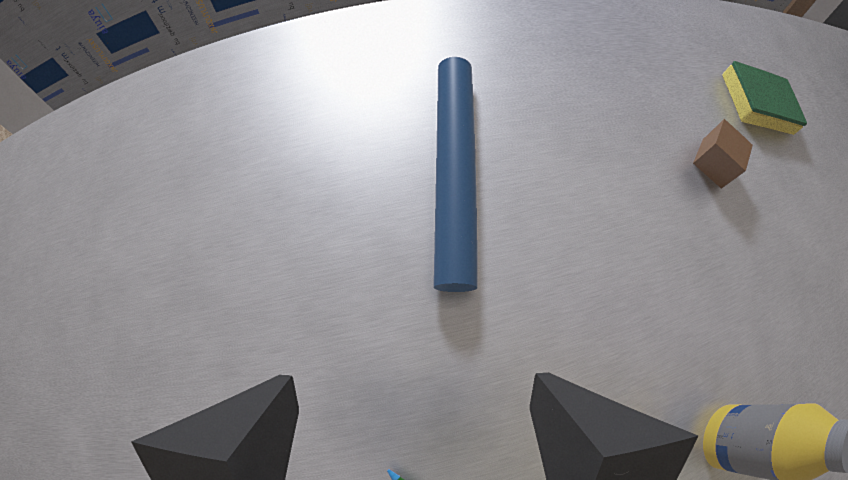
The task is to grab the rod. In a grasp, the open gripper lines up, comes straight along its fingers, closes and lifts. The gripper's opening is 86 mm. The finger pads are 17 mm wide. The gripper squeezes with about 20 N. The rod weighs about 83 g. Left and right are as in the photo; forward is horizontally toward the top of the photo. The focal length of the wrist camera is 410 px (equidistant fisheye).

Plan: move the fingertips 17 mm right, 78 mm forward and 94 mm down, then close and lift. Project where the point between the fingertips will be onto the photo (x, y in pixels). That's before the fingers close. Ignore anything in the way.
(441, 257)

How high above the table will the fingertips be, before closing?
10 mm

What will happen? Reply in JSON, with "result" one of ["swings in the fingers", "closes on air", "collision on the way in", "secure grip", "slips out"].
{"result": "secure grip"}

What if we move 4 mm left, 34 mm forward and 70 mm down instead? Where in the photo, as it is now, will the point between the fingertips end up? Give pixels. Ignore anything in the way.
(406, 324)
